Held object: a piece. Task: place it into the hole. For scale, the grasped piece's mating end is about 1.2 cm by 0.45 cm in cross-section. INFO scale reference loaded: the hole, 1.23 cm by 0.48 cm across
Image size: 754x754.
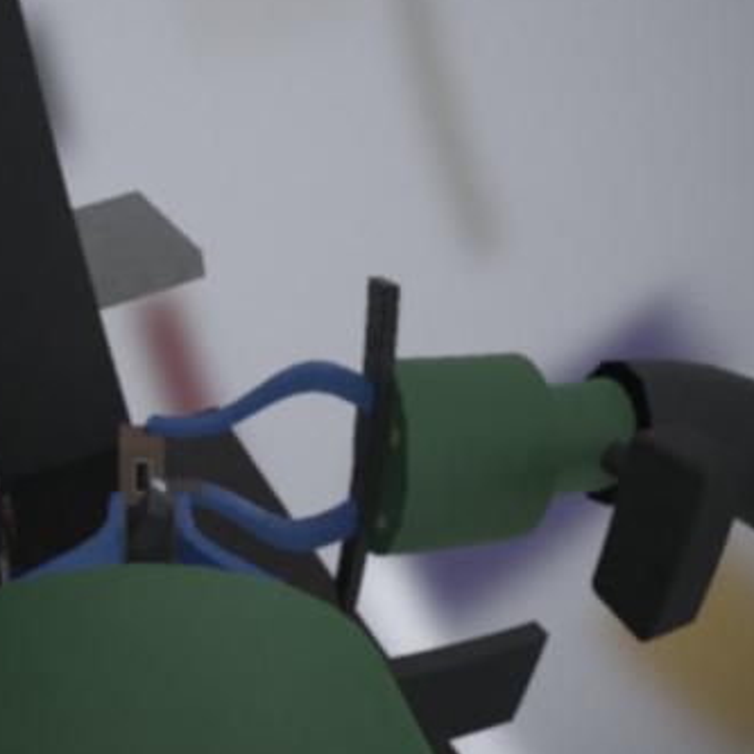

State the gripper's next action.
Swing the piece's back end 2.8 deg right and 9.3 deg away from the camera, pivoting on its tip. Turn it 29.8 deg counterclockwise, as seen from its back end. Move the piece 1.8 mm left and 2.6 mm away from the camera. Then slide it straight in.
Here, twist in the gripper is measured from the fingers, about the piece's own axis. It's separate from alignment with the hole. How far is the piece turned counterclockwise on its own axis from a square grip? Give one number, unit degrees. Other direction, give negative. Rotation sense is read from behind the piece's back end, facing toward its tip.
-29.6
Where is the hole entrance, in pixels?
(142, 477)
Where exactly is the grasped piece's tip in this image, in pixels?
(149, 496)
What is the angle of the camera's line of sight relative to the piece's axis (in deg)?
20.2 deg
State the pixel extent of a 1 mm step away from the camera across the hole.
2.5
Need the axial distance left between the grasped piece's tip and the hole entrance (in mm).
18.5 mm
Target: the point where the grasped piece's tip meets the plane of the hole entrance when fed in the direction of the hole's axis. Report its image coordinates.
(146, 470)
